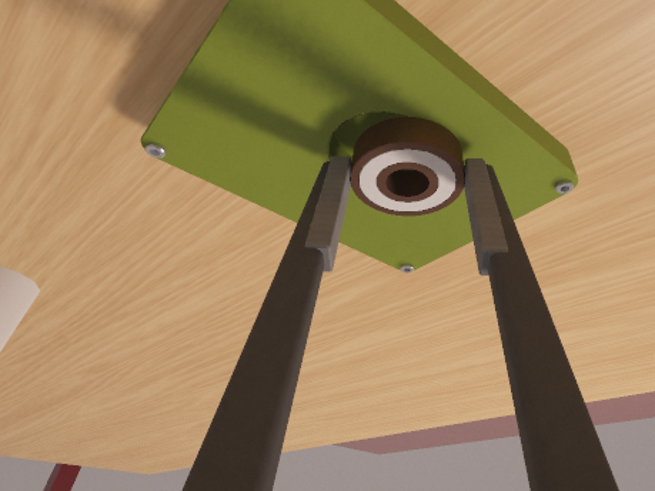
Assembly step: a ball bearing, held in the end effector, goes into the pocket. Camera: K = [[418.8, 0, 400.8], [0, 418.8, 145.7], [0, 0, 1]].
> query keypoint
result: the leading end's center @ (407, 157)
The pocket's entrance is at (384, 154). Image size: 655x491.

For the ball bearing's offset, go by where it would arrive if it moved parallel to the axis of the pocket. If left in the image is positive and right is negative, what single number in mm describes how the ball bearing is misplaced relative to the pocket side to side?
-7.5 mm

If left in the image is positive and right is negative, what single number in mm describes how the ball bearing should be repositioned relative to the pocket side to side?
+7.5 mm

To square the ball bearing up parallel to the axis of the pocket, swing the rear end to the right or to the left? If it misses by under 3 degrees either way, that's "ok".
ok

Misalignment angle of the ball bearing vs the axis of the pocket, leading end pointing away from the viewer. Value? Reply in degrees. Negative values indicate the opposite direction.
0

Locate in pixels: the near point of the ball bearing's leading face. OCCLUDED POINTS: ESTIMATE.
(410, 116)

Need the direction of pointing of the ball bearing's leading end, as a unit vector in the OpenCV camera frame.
[0.02, -0.71, 0.70]

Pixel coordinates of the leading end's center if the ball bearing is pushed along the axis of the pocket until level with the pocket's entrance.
(407, 155)
